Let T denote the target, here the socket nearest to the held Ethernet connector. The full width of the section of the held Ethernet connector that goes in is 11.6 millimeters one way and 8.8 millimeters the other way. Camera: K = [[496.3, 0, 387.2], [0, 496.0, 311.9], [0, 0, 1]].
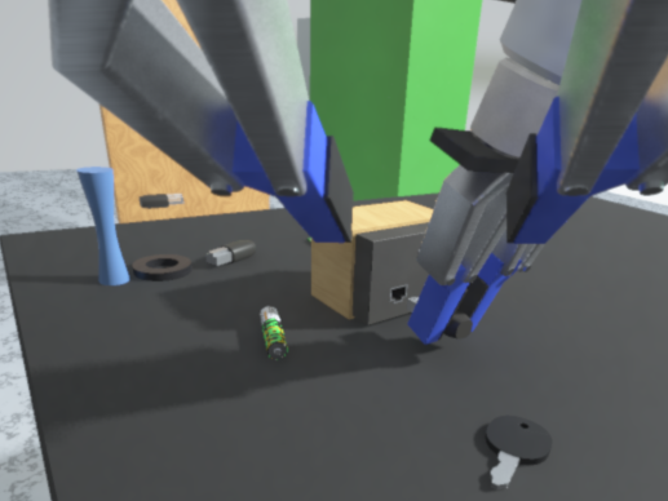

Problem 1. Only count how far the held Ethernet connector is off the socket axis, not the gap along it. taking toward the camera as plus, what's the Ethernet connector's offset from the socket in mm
+4.2 mm
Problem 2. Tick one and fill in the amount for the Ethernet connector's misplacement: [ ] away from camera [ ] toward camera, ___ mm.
Toward camera, 4.2 mm
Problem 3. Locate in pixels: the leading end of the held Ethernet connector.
(413, 302)
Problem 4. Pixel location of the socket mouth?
(398, 292)
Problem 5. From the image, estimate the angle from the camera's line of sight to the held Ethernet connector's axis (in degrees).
50
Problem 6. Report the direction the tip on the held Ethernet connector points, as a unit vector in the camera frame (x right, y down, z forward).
[-0.64, -0.37, 0.68]
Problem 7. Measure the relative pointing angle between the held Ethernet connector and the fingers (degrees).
71
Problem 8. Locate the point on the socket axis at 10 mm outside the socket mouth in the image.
(409, 298)
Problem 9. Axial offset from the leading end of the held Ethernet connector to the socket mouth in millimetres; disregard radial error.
18.0 mm
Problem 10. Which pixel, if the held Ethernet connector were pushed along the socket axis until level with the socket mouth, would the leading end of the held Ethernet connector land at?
(394, 291)
